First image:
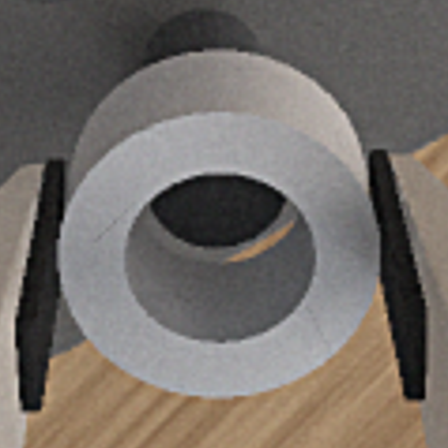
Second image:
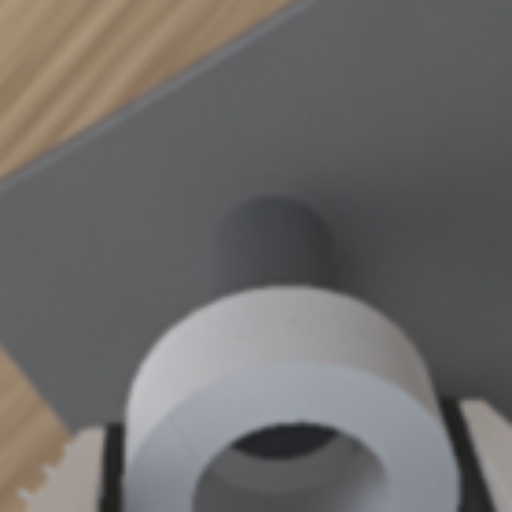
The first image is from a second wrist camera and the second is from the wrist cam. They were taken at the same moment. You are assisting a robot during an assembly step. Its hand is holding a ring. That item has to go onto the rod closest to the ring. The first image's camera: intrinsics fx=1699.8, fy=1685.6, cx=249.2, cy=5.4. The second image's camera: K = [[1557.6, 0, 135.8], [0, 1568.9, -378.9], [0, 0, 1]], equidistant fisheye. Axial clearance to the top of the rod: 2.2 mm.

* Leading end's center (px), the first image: (218, 185)
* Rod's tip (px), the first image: (217, 183)
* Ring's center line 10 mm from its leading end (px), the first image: (219, 235)
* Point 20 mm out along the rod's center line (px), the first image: (229, 284)
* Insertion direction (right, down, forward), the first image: [-0.07, -0.32, 0.95]
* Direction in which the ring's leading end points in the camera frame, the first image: [-0.03, -0.34, 0.94]
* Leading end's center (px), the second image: (280, 419)
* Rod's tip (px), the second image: (279, 399)
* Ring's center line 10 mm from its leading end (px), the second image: (288, 477)
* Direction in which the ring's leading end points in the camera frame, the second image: [0.02, -0.02, 1.00]
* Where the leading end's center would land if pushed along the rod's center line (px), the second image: (279, 407)
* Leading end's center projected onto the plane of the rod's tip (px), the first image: (217, 175)
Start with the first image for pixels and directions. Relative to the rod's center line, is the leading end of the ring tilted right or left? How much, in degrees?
Right, 2.4°
